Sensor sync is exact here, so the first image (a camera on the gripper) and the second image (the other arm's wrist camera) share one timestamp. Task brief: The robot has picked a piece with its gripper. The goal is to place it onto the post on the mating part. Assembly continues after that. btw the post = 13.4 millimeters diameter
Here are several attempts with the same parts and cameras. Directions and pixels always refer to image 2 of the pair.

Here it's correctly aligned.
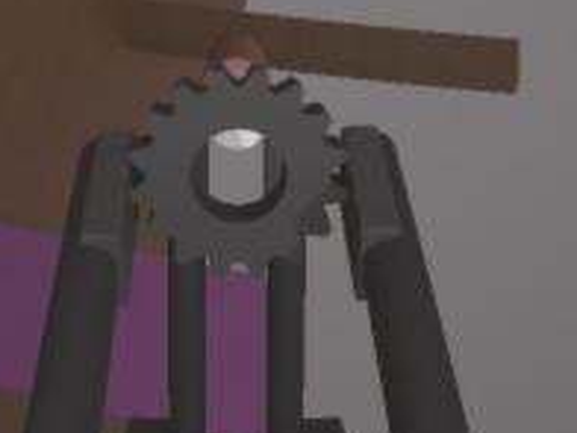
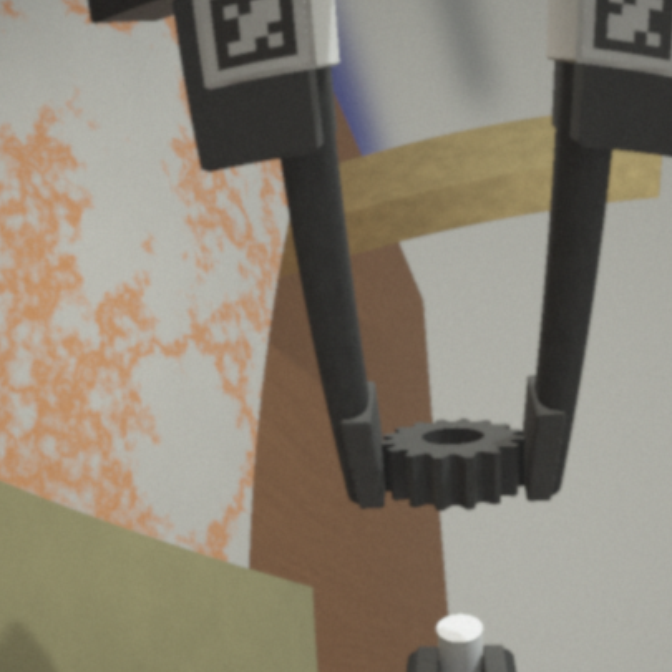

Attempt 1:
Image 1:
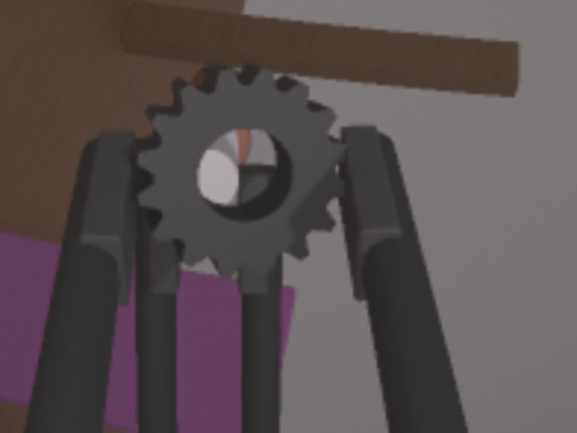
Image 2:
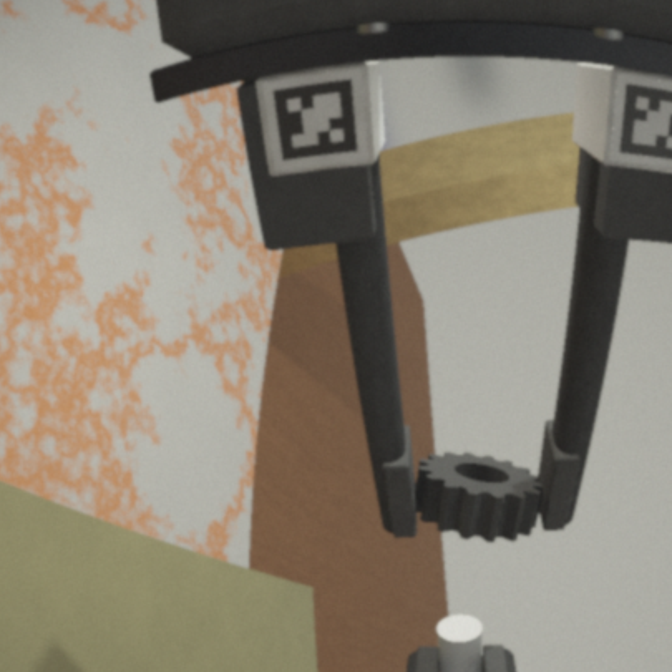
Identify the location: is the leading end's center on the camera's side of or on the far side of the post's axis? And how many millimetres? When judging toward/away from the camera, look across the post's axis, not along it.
far side, 11 mm
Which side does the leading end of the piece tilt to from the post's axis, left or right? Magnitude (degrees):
left, 11°

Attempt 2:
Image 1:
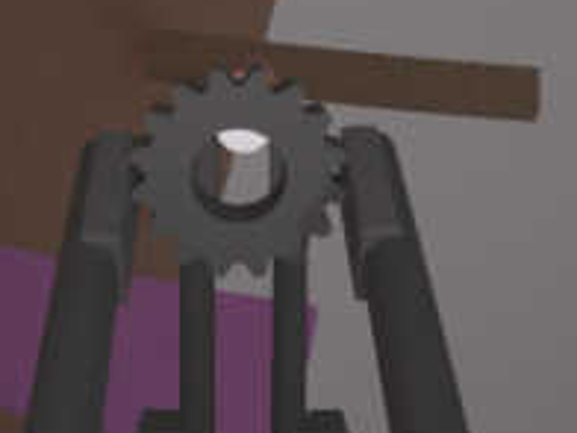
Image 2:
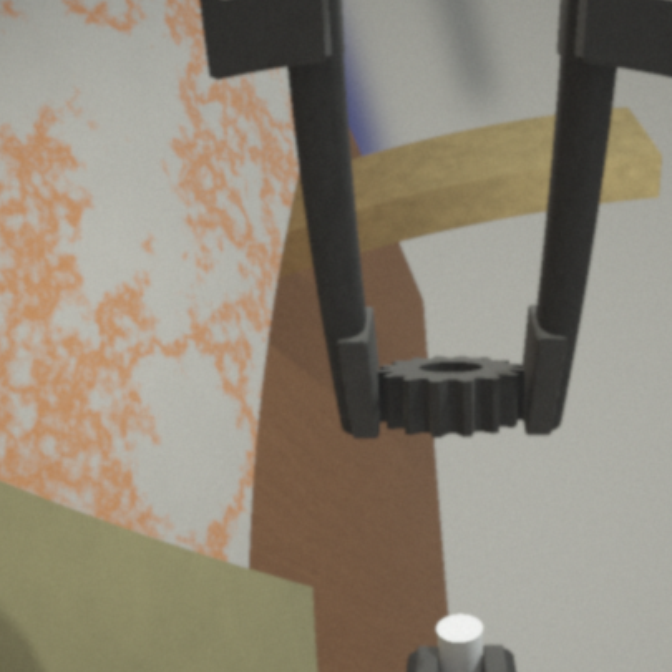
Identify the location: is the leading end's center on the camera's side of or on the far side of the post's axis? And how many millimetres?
far side, 2 mm
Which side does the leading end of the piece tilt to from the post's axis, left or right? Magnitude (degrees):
left, 1°
